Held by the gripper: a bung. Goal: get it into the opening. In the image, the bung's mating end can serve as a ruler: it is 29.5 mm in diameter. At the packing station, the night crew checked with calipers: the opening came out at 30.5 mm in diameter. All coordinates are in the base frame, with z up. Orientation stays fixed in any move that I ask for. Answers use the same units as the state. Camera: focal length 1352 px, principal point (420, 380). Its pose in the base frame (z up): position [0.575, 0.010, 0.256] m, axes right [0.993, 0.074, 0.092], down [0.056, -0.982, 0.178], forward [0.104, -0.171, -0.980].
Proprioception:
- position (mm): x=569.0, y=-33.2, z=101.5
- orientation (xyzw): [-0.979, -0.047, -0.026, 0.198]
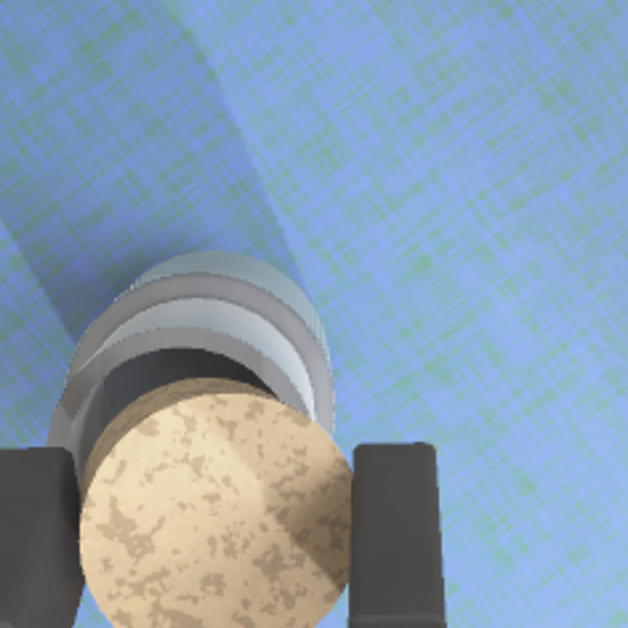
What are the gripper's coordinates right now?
x=569.0, y=-33.2, z=101.5
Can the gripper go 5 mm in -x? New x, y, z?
x=564.0, y=-33.2, z=101.5
